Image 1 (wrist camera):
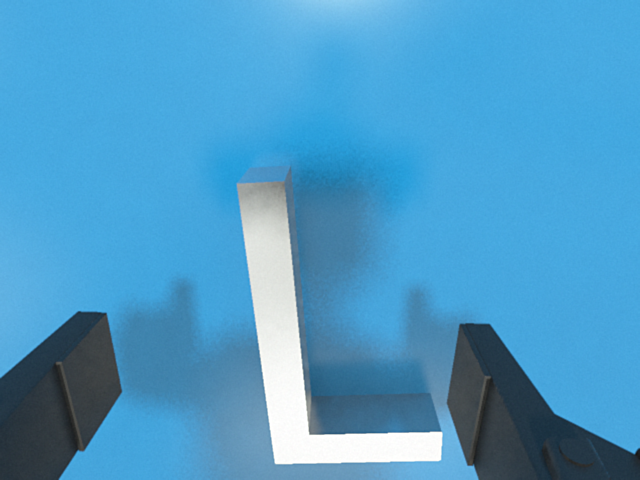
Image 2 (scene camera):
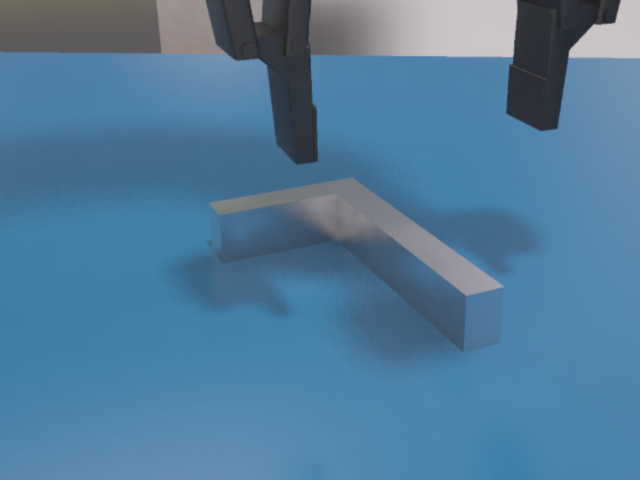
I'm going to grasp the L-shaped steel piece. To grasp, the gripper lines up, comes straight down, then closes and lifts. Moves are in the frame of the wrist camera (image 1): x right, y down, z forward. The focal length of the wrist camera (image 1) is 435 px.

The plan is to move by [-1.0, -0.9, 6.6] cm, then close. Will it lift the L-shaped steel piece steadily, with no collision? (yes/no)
yes

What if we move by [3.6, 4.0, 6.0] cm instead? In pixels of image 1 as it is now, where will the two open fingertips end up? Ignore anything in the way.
[285, 417] and [500, 425]
